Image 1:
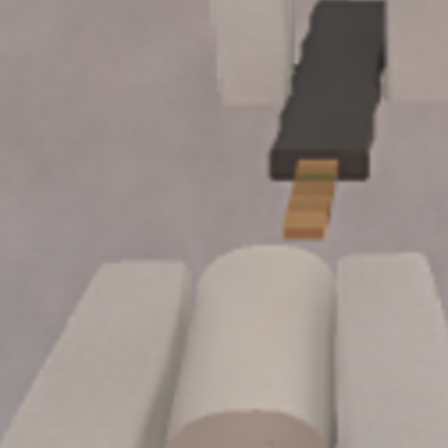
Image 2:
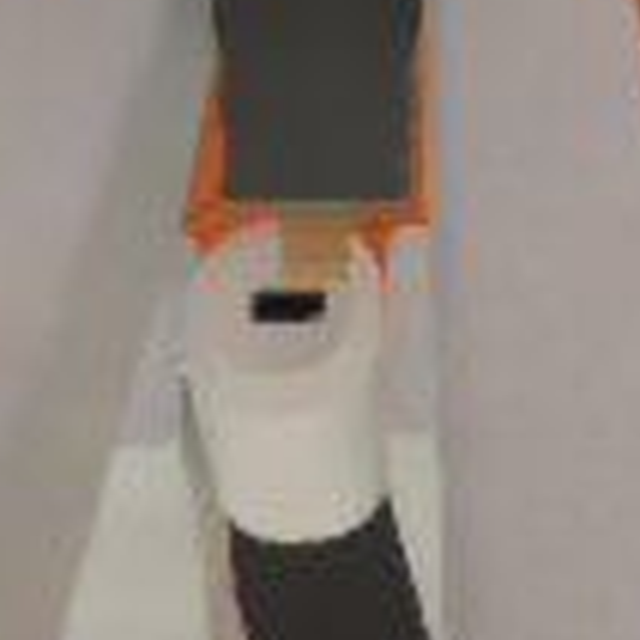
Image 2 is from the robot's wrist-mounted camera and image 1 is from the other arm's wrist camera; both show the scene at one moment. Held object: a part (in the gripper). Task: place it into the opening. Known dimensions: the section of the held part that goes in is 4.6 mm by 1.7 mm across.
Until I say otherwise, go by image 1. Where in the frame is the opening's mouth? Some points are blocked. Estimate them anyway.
(275, 292)
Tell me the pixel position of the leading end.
(303, 233)
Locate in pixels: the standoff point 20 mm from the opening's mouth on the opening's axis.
(286, 196)
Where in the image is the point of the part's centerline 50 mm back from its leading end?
(344, 50)
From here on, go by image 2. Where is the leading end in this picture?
(314, 270)
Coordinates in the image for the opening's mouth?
(288, 306)
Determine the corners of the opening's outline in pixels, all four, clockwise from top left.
(252, 291), (325, 288), (323, 320), (249, 323)
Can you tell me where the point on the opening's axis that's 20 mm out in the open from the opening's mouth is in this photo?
(266, 181)
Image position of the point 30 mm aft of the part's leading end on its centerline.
(318, 60)
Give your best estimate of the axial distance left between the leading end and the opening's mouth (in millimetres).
9.2 mm
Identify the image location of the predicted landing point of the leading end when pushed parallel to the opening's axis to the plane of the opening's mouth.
(322, 324)
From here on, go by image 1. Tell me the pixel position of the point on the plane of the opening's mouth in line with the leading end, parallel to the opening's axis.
(299, 279)
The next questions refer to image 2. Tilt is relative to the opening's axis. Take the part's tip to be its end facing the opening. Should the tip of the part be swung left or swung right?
It should be swung right.
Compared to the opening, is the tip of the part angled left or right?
Left.
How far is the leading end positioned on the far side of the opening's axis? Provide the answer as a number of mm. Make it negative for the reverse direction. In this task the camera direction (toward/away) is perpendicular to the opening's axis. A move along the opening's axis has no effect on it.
-2.0
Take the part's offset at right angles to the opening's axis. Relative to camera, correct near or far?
Far
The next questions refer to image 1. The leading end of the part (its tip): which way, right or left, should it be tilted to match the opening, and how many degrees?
Right, 3.9°
